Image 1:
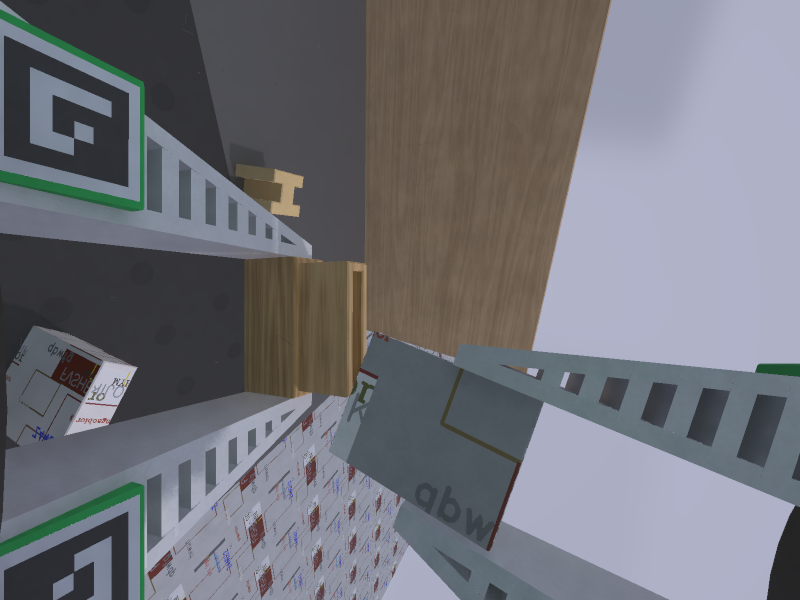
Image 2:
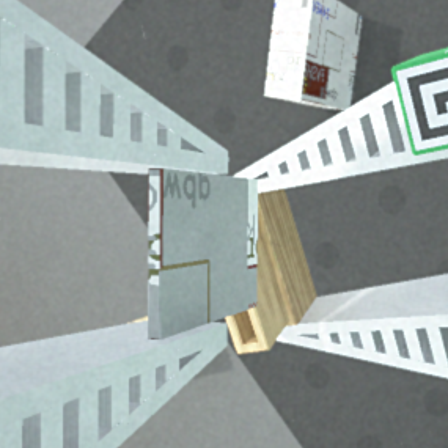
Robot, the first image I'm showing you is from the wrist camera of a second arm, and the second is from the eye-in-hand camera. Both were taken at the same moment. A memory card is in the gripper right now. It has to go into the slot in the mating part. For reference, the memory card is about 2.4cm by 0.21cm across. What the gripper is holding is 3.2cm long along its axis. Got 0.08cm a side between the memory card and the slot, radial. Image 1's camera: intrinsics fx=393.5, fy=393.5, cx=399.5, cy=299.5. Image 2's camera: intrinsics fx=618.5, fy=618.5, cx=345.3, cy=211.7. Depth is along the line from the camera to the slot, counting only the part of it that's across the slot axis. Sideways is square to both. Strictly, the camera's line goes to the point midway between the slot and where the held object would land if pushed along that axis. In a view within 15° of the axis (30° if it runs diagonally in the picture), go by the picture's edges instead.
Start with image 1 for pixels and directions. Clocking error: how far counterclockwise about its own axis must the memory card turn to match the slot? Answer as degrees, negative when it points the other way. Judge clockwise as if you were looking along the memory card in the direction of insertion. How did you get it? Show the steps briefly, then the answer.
Across its leading end, its midline runs from (331, 450) to (376, 331)
Matched to the slot, that would run from (338, 447) to (369, 331)
So it's rolled about 12° clockwise
=> 12

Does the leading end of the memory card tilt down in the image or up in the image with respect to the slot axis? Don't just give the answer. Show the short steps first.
Leading end at (354, 390)
30 mm back along its center line: (505, 468)
If it were straight, that would be at (514, 411)
The difference has a component of 59.2 px down in the image
At about 6.68 px/mm, that's 59.2 / 6.68 = 8.9 mm
Its back end leans asin(8.9 / 30) = 17° that way, so its leading end points up in the image
=> Up

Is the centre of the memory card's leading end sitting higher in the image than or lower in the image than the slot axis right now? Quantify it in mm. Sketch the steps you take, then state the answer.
Leading end at (354, 390), slot at (358, 328)
Gap along the axis ≈ 6.5 mm
Pushed straight in, it lands at (326, 387)
Its miss has a component of 61.1 px down in the image
Scale that way ≈ 4.79 px/mm
Offset = 61.1 / 4.79 = 12.8 mm
=> Lower, 12.8 mm

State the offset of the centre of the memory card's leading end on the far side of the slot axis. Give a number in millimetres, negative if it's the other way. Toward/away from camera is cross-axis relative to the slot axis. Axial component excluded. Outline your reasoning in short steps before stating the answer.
Image 1: leading end at (354, 390), slot at (358, 328)
Image 2: leading end at (252, 242), slot at (231, 290)
Let g be the gap along the axis, d the offset away from image 1's camera, and s the offset downward in image 1
s ≈ 12.7 mm
In image 1 it looks -0.2 mm out along the axis: 0.84 g + 0.55 d - 0.05 s = -0.2
In image 2 it looks -3.5 mm across the axis (right is positive): -0.65 d - 0.76 s = -3.5
Solving: g = 6.7 mm, d = -9.5 mm
=> -9.5
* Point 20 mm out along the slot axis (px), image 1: (442, 331)
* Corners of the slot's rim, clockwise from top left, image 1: (353, 270), (362, 271), (362, 383), (353, 386)
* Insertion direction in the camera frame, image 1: [-0.89, 0.00, 0.46]
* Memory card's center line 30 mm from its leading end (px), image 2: (162, 253)
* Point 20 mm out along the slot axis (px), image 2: (185, 336)
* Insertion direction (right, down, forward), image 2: [0.24, -0.30, 0.92]
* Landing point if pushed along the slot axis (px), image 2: (265, 231)

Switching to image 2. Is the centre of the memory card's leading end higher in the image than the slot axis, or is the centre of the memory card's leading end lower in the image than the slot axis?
Higher

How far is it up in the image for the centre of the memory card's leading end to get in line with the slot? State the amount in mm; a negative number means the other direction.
-3.9

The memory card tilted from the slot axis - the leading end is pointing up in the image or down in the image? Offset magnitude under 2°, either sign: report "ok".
Down
